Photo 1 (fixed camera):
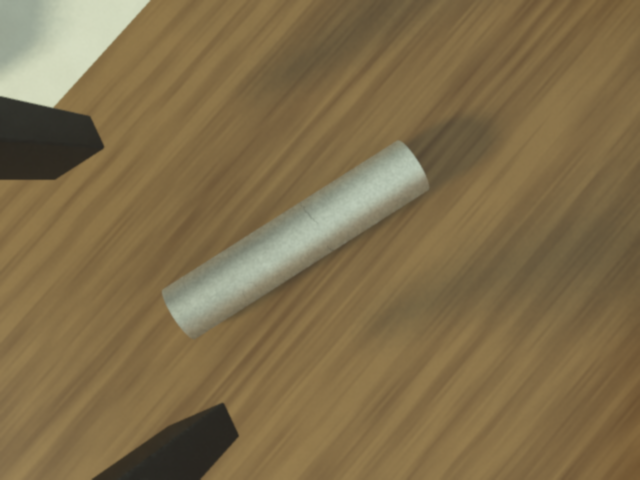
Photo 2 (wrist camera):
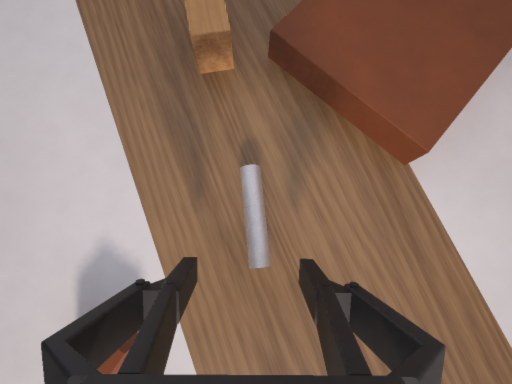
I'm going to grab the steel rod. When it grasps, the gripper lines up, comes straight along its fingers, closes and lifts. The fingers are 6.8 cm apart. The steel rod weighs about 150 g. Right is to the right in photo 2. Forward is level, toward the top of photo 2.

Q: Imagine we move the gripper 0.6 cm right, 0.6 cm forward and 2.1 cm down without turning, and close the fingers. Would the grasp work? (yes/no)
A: no

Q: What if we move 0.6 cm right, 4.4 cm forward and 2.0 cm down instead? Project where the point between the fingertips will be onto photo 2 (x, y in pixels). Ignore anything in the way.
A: (256, 209)
